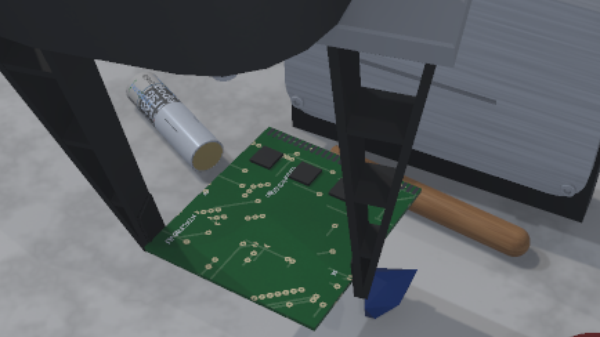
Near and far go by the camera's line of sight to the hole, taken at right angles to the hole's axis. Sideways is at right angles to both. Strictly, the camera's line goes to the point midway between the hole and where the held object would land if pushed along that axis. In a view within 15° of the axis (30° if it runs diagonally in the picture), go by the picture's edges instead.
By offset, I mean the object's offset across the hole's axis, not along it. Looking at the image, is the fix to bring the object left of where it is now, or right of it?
The fix is to bring it right.

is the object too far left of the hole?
yes

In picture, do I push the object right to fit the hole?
Yes

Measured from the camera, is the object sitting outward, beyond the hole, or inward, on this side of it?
Outward

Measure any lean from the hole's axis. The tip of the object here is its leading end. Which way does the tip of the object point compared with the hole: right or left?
Right

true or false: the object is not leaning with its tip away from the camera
false
